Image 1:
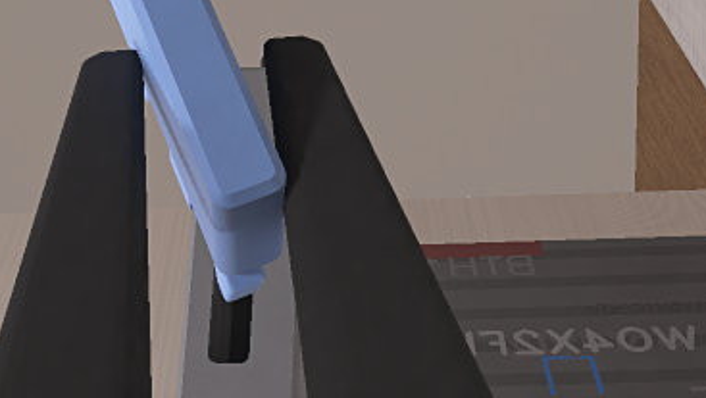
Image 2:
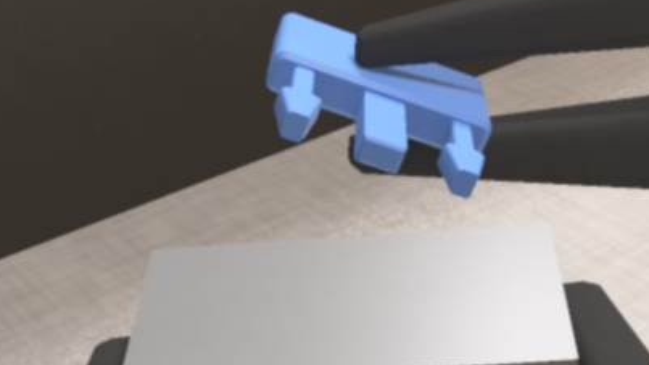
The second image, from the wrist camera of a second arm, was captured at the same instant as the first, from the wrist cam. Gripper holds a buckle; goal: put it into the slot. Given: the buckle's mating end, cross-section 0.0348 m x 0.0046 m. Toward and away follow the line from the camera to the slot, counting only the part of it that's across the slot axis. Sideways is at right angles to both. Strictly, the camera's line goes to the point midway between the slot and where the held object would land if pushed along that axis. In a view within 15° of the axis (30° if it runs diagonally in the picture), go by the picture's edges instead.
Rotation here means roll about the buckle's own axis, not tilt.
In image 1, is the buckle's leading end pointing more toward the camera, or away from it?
away
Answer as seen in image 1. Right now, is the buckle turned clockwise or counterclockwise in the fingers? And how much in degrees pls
counterclockwise, 17°
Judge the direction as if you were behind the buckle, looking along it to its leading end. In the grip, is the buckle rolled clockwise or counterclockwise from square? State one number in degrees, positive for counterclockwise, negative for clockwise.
17
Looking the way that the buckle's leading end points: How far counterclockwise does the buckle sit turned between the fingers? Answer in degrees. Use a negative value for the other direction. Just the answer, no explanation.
17
